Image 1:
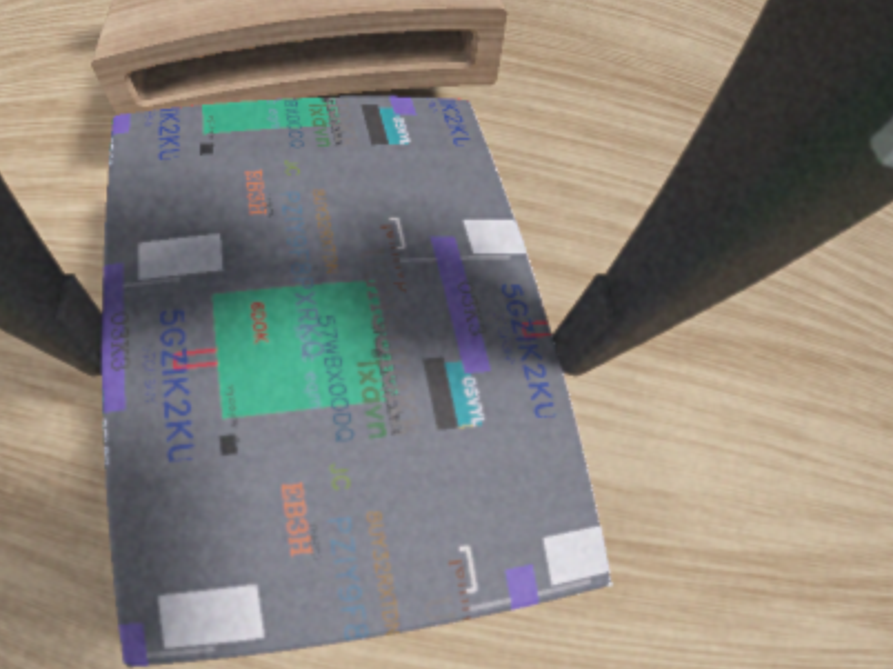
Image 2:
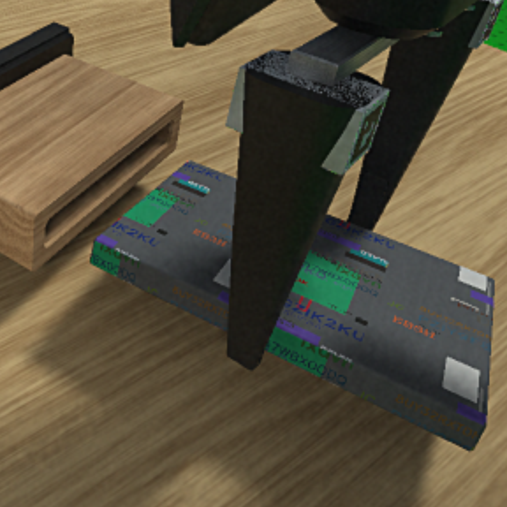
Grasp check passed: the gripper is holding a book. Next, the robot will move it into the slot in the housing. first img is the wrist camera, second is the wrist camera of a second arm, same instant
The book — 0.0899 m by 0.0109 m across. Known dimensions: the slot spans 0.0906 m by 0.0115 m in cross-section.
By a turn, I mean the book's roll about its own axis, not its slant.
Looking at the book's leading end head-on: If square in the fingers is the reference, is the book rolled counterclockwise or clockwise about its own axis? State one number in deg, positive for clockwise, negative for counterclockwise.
-6
